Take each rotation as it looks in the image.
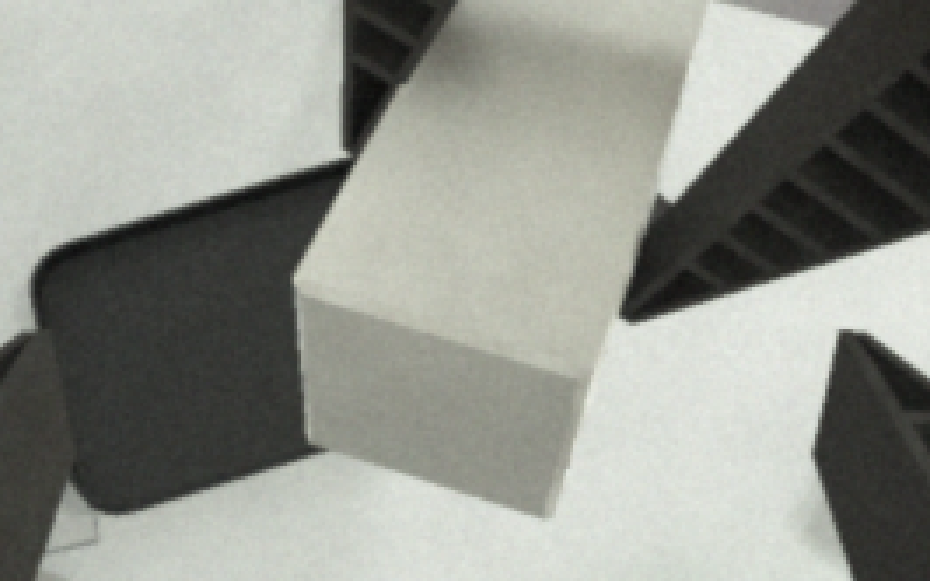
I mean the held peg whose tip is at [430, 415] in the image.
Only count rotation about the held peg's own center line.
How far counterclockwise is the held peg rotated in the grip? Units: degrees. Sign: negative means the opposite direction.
22
